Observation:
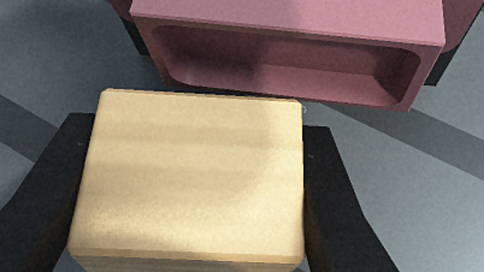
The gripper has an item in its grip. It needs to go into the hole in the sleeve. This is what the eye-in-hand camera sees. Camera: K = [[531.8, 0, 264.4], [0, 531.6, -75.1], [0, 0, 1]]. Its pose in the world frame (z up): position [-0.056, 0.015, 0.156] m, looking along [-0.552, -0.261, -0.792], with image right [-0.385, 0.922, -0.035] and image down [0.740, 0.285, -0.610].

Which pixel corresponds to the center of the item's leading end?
[202, 111]

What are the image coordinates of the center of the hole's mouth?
[283, 69]

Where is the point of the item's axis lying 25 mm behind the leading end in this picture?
[188, 250]

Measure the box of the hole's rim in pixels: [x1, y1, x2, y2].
[146, 22, 426, 108]

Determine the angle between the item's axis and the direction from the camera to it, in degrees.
69 deg

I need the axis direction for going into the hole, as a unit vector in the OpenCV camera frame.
[0.13, -0.79, 0.60]

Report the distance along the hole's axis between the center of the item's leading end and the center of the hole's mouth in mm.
3.7 mm

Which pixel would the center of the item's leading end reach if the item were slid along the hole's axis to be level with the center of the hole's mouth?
[205, 94]

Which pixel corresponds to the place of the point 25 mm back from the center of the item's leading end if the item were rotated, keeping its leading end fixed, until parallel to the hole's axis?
[175, 250]

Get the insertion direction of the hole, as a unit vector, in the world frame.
[-0.96, -0.27, 0.00]

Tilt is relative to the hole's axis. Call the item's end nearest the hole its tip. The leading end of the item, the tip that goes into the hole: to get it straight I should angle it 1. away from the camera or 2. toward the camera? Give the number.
2

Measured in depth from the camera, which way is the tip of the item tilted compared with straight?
Away from the camera

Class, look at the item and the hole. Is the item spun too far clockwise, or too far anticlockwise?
clockwise

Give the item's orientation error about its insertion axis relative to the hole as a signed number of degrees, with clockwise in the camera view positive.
8°

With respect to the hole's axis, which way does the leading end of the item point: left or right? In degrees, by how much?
Left, 6 deg

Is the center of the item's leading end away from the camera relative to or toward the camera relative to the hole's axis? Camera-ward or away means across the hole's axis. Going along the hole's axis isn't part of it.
Away

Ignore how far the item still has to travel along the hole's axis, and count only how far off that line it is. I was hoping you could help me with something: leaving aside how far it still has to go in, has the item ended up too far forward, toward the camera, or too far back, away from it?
back

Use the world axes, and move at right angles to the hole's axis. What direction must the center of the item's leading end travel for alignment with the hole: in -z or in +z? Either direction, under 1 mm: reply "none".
+z

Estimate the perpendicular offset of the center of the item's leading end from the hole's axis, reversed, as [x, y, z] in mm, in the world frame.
[-4.4, 16.1, 18.0]

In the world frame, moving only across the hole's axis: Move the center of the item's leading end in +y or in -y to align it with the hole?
+y

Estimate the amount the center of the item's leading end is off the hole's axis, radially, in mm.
24.6 mm
